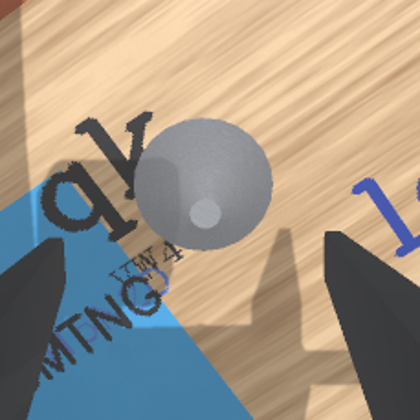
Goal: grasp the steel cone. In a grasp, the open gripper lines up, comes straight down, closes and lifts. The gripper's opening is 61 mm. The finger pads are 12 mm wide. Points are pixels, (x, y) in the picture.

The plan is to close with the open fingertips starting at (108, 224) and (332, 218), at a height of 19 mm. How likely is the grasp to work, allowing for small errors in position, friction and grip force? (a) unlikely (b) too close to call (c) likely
a
